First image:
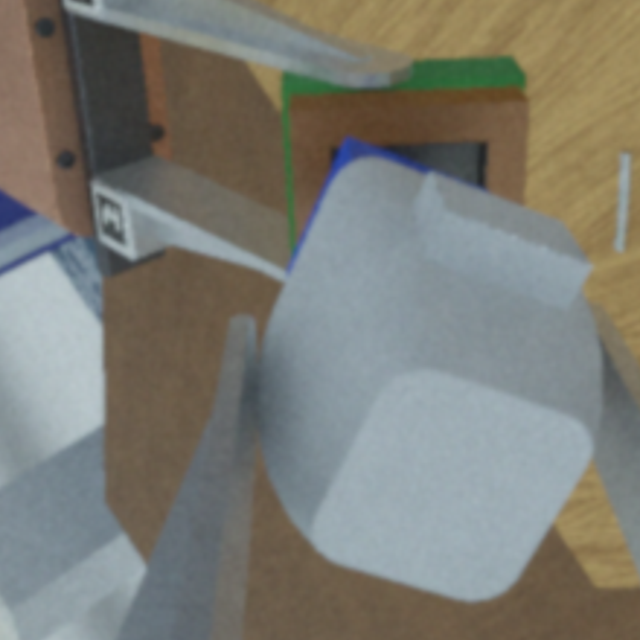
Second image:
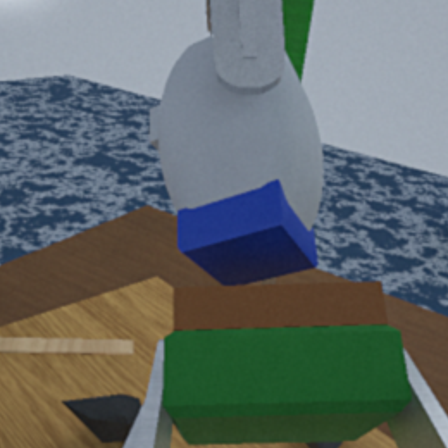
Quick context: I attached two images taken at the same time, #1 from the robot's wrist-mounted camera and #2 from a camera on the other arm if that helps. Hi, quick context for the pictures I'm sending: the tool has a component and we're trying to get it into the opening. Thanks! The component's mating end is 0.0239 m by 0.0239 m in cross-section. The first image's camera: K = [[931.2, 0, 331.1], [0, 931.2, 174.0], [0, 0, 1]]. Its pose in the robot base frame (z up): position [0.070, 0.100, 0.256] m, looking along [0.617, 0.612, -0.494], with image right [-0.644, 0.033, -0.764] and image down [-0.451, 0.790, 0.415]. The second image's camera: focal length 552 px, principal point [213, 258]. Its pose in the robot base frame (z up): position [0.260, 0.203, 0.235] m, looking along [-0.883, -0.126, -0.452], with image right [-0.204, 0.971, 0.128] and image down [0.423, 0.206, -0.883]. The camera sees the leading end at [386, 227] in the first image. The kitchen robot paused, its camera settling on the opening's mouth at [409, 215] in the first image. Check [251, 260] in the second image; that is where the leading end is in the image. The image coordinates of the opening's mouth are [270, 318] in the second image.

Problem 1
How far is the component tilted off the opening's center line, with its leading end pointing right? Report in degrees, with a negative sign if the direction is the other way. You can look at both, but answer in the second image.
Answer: 1

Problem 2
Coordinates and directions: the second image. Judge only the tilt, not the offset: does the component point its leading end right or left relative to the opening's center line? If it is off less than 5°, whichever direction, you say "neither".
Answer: neither

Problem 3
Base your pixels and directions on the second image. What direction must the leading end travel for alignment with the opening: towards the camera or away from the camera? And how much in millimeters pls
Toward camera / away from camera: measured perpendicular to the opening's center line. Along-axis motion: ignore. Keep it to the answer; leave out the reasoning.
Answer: away, 5.1 mm

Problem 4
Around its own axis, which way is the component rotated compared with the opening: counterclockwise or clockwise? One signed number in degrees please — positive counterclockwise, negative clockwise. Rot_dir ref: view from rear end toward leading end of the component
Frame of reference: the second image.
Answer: -25

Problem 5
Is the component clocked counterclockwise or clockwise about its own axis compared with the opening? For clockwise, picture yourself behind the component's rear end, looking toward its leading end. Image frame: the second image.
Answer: clockwise

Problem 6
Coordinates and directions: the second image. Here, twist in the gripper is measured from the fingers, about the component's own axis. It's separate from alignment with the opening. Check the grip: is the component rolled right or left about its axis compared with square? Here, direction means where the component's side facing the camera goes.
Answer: left

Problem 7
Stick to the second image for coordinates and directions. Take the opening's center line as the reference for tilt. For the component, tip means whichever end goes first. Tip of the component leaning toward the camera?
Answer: Yes

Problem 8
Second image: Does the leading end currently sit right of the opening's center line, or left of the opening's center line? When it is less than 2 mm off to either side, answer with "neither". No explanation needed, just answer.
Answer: left
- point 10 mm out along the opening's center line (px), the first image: [415, 242]
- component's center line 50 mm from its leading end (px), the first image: [434, 424]
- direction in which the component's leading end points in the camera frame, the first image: [-0.05, -0.36, 0.93]
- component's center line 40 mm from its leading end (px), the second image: [240, 120]
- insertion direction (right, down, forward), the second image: [0.02, 0.90, -0.43]
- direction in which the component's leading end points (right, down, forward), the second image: [0.04, 0.89, -0.45]
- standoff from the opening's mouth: 12.0 mm
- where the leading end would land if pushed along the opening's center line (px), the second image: [254, 311]
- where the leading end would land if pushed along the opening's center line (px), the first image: [380, 196]

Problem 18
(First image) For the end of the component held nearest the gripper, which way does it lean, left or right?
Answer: right

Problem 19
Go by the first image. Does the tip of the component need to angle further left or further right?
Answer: Further right
